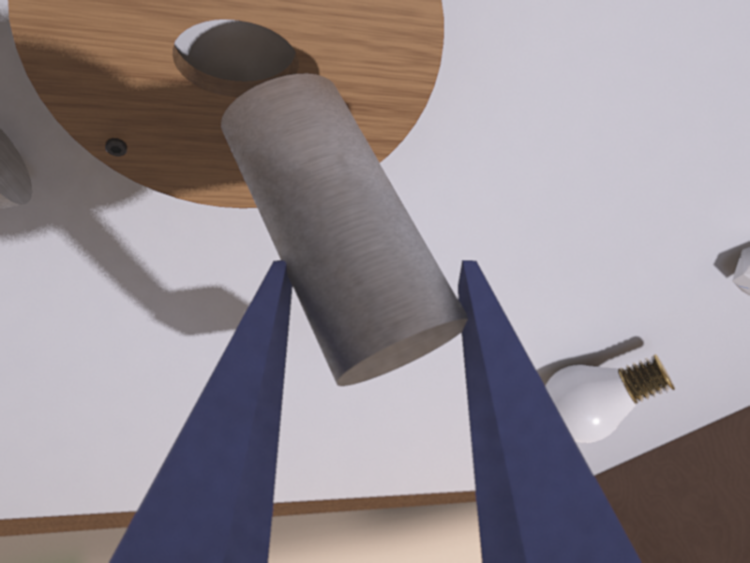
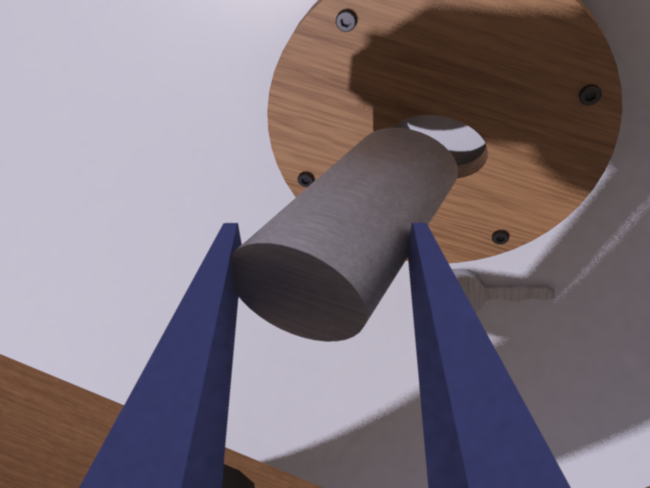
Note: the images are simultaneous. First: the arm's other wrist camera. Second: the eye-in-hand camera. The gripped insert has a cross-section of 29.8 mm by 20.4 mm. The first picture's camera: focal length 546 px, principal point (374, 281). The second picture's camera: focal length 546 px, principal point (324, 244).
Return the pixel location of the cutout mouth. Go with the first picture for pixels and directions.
(237, 61)
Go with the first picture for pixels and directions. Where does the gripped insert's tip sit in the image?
(280, 110)
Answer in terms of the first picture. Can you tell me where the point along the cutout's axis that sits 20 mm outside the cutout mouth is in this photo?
(240, 112)
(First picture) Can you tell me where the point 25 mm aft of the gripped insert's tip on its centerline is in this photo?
(321, 189)
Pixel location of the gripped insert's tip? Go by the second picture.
(405, 163)
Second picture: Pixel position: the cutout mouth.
(437, 148)
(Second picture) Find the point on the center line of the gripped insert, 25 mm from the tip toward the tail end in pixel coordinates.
(374, 200)
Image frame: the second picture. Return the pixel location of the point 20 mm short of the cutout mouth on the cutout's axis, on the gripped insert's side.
(435, 186)
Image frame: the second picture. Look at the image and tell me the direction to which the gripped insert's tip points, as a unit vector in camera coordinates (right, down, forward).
[0.43, -0.47, 0.77]
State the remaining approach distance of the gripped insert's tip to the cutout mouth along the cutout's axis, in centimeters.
1.59 cm
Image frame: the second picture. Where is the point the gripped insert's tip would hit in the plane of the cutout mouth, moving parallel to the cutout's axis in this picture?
(409, 134)
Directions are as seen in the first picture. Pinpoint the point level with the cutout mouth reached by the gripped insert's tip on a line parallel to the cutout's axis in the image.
(275, 71)
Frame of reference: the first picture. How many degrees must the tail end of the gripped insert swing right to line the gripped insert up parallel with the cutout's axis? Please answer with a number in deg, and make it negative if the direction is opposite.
-16
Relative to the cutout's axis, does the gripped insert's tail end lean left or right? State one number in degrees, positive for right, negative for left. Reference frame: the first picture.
+16
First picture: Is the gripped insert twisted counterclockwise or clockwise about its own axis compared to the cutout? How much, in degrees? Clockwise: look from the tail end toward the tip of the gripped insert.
Counterclockwise, 12 degrees
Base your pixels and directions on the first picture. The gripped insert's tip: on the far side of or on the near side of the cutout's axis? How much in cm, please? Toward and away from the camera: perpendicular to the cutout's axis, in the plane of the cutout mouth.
Far side, 0.31 cm
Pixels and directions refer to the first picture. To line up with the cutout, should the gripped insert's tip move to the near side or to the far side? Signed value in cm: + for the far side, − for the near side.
-0.31
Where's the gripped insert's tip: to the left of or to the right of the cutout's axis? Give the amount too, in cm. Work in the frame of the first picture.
Right, 0.93 cm
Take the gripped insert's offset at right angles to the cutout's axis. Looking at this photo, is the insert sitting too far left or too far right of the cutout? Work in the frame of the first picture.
It's sitting too far right.
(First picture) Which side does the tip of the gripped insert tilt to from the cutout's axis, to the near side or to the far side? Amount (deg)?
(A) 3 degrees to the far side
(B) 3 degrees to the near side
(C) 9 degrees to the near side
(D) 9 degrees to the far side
C
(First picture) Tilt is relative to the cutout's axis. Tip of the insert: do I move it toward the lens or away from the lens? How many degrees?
Away from the lens, 9°
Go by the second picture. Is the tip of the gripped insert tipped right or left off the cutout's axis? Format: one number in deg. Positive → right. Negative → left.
+15
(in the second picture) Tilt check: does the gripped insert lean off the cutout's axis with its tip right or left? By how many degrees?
Right, 15 degrees
